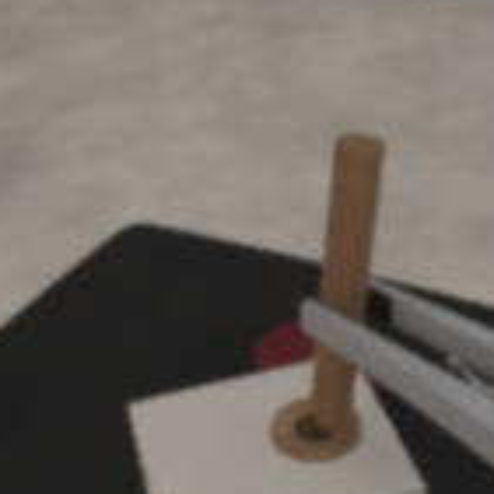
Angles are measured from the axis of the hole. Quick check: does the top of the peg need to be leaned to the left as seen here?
Yes.

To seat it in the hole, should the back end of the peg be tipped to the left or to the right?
left

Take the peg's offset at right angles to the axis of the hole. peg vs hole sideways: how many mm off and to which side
3.9 mm, right

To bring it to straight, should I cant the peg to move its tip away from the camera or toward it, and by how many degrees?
Tip away from the camera, 2°

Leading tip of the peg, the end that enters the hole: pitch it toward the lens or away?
Away
